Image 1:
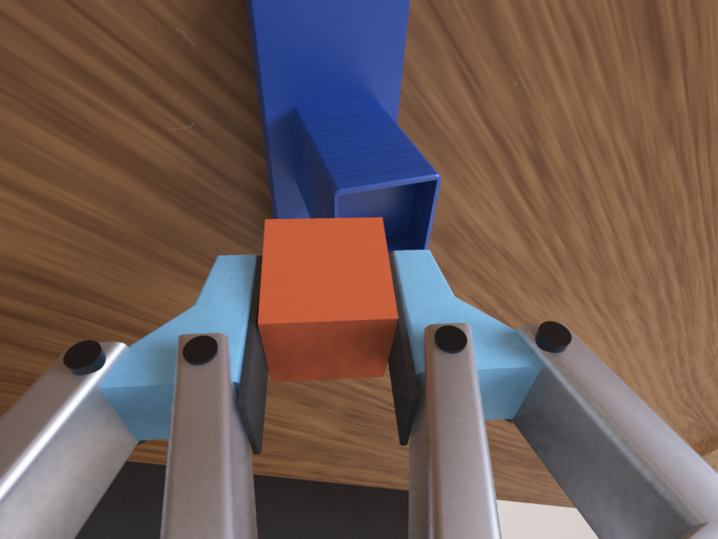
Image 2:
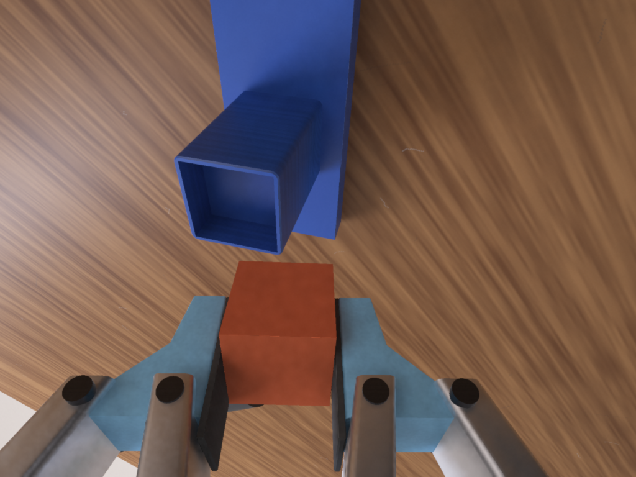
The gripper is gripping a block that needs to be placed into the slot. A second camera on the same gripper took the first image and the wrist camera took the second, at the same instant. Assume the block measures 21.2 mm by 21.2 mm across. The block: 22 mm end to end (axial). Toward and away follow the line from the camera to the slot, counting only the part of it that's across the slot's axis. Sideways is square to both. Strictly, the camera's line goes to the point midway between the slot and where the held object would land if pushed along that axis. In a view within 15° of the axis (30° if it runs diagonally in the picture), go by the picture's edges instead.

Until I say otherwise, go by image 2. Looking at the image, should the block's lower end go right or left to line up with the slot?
left
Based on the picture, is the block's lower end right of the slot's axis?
yes
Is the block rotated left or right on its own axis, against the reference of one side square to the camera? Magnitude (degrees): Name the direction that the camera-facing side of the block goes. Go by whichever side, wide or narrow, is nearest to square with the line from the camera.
left, 4°
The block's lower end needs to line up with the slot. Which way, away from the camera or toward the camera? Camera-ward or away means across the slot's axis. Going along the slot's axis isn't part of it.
toward
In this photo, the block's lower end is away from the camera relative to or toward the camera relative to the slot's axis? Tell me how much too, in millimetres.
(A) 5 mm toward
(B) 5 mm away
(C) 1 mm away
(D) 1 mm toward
C
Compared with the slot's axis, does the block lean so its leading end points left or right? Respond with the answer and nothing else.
left
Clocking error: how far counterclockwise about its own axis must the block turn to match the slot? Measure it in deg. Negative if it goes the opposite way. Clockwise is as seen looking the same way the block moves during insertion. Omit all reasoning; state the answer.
0
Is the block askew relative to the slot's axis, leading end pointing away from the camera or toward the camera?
away
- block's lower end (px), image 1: [324, 255]
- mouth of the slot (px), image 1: [385, 228]
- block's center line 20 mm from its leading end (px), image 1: [328, 345]
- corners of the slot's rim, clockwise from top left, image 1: [338, 195], [437, 179], [423, 255], [337, 273]
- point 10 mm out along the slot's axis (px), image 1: [400, 254]
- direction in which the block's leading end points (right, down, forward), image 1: [-0.08, -0.79, 0.61]
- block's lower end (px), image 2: [286, 297]
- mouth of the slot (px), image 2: [230, 209]
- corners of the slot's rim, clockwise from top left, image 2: [177, 161], [273, 176], [277, 252], [195, 236]
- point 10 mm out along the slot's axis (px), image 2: [214, 233]
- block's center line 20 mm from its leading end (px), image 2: [279, 366]
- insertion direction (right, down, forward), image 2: [0.24, -0.64, 0.73]
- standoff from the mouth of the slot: 16 mm
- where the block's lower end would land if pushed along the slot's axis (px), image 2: [304, 252]
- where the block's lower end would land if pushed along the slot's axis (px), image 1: [305, 208]
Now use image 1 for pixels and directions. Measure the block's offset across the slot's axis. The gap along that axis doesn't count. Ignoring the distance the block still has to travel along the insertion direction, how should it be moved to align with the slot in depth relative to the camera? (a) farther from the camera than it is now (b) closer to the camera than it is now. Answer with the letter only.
a
